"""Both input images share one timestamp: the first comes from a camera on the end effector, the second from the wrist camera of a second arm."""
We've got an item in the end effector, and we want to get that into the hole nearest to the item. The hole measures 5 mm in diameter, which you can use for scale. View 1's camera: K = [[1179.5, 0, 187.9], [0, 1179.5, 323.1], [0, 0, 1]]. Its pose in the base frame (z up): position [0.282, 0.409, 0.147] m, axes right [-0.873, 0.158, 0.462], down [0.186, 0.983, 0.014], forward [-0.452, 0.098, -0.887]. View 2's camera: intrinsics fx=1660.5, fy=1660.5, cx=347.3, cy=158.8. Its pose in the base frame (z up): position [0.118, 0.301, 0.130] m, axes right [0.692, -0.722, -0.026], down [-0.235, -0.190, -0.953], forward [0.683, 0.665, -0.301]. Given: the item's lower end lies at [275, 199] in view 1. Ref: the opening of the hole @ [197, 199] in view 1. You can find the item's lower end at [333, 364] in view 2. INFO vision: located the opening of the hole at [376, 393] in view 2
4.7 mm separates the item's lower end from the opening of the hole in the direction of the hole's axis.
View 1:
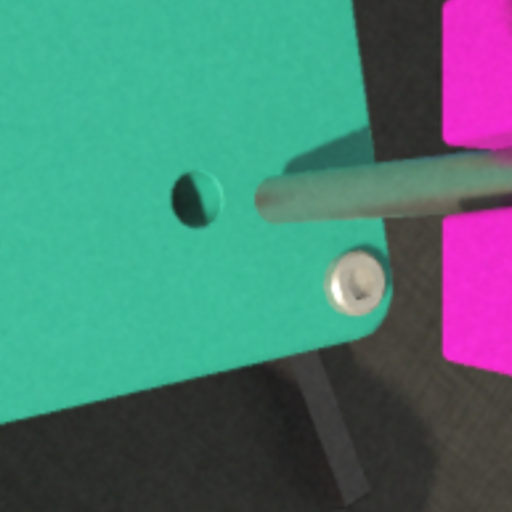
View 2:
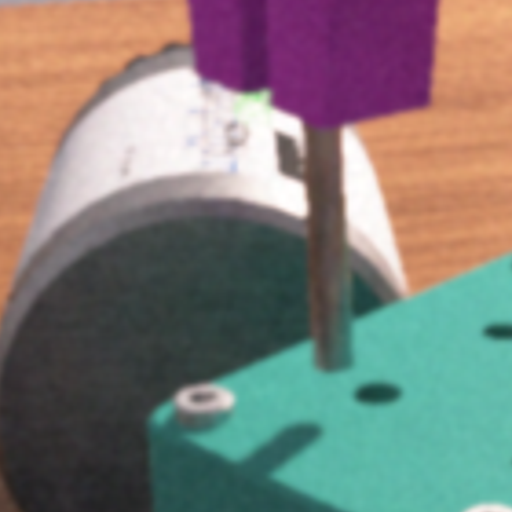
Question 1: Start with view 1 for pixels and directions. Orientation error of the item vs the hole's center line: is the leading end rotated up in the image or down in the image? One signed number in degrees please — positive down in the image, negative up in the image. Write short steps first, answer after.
Leading end at [275, 199]
20 mm back along its center line: [420, 186]
If it were straight, that would be at [421, 178]
The difference has a component of 8.7 px down in the image
At about 13.89 px/mm, that's 8.7 / 13.89 = 0.6 mm
Its back end leans asin(0.6 / 20) = 2° that way, so its leading end points up in the image
Answer: -2

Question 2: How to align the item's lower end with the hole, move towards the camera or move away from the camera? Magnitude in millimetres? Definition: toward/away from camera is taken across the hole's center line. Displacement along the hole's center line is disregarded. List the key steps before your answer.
View 1: leading end at [275, 199], hole at [197, 199]
View 2: leading end at [333, 364], hole at [376, 393]
Let g be the gap along the axis, d the offset away from view 1's camera, and s the offset downward in view 1
s ≈ 1.1 mm
In view 1 it looks 6.7 mm out along the axis: 0.48 g + 0.88 d - 0.01 s = 6.7
In view 2 it looks 3.0 mm out along the axis: 0.9 g - 0.31 d + 0.3 s = 3.0
Solving: g = 4.7 mm, d = 5.1 mm
Answer: Towards, 5.1 mm

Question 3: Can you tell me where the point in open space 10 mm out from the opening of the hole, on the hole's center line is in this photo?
[255, 189]

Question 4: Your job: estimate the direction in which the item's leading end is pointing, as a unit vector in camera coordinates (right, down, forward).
[-0.46, -0.05, 0.89]

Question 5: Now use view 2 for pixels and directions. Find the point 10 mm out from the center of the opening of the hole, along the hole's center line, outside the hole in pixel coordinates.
[374, 304]

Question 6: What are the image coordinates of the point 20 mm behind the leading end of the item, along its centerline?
[324, 175]

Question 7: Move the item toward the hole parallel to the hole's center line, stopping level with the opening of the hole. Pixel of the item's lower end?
[335, 406]

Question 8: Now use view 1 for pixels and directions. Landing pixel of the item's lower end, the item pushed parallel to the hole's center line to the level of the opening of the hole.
[247, 203]
